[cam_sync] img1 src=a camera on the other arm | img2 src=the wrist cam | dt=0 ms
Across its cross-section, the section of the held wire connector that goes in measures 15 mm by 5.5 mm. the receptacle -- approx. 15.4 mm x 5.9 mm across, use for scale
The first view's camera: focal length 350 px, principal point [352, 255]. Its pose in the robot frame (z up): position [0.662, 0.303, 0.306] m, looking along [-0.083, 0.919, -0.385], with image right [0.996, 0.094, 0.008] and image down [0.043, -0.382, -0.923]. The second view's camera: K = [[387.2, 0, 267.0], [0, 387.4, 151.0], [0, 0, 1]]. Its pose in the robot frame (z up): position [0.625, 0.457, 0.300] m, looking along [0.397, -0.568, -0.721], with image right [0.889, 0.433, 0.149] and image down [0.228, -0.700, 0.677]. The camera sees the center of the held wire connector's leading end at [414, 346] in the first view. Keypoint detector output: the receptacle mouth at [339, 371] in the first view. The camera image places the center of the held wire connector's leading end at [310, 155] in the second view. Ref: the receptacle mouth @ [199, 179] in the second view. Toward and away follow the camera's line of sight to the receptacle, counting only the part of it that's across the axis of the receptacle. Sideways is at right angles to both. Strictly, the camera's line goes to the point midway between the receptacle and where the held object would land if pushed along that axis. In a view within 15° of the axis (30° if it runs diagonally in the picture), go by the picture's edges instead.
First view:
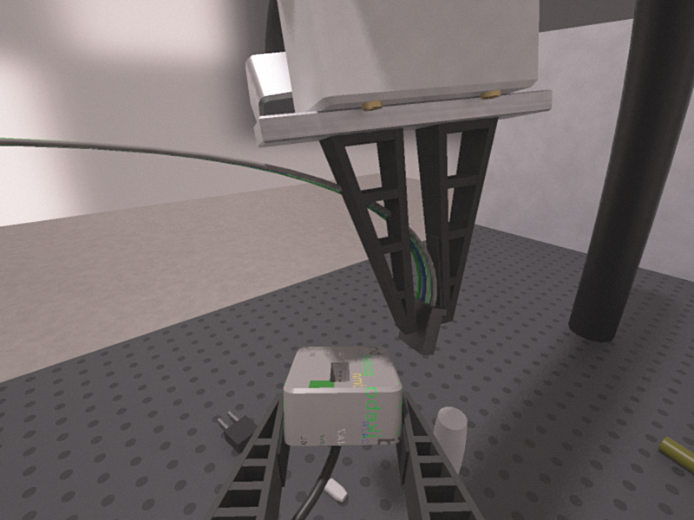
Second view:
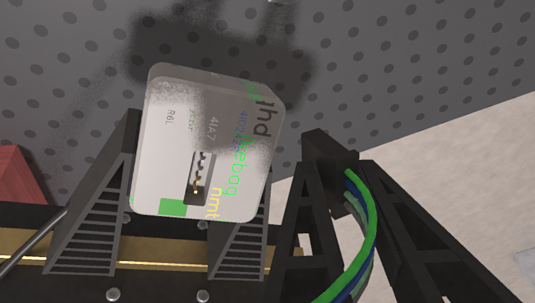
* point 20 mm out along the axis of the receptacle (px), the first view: [339, 307]
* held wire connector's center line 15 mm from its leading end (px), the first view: [424, 304]
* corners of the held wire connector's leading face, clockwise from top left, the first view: [397, 337], [409, 338], [434, 355], [420, 354]
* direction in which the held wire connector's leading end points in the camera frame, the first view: [-0.20, 0.98, 0.08]
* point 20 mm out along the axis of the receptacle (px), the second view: [208, 225]
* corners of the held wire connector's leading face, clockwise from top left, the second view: [300, 132], [319, 126], [319, 176], [301, 182]
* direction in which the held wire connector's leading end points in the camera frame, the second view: [-0.42, -0.45, 0.79]
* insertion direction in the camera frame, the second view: [-0.24, -0.41, 0.88]
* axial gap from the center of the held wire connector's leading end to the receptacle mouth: 3.5 mm
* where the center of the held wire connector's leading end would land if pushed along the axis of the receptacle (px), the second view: [306, 149]
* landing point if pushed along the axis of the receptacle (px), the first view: [414, 356]

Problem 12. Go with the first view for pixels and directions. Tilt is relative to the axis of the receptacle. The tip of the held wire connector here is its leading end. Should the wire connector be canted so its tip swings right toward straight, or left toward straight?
Right

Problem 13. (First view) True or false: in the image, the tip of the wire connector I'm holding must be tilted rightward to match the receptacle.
True

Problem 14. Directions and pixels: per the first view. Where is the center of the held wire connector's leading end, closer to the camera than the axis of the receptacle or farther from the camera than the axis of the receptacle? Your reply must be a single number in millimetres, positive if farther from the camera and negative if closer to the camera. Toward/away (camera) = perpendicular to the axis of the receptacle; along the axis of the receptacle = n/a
15.2

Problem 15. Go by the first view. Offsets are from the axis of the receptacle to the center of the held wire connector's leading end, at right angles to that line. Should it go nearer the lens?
Yes

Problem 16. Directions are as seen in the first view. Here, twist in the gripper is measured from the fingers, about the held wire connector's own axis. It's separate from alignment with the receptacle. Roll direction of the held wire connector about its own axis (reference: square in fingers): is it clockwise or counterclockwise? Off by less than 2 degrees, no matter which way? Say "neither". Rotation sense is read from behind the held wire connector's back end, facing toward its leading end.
counterclockwise

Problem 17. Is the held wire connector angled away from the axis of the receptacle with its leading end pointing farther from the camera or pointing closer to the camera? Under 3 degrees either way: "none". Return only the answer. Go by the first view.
none

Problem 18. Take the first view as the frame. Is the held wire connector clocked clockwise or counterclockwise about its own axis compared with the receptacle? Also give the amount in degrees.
counterclockwise, 22 degrees
